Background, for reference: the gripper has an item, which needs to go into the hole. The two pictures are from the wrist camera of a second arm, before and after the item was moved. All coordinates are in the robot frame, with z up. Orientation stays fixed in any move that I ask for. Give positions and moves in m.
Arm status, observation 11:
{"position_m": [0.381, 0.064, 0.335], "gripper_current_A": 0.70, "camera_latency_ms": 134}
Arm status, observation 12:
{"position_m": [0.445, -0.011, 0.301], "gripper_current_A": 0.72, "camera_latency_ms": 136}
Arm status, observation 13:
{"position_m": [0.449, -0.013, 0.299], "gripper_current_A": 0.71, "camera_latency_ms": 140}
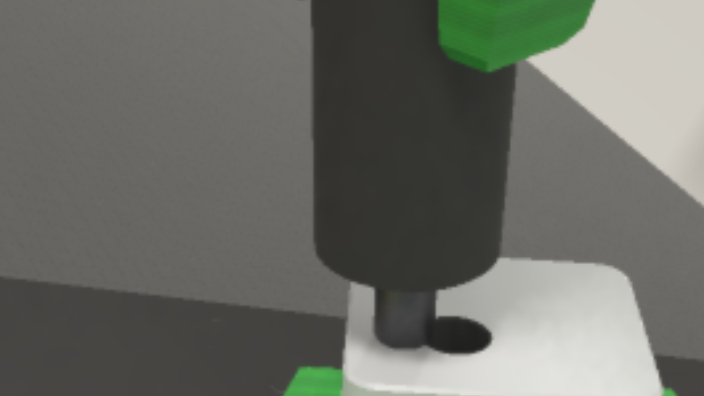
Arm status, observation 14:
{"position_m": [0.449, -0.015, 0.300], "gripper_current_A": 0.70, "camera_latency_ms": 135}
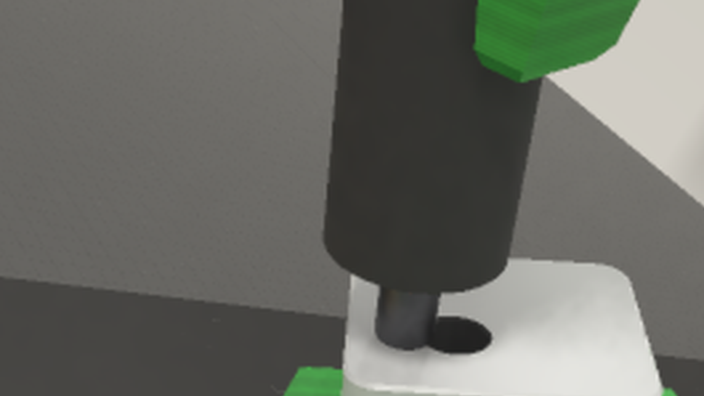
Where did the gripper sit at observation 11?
[0.381, 0.064, 0.335]

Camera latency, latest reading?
135 ms

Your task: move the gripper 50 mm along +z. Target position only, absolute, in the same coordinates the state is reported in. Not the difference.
[0.449, -0.015, 0.350]
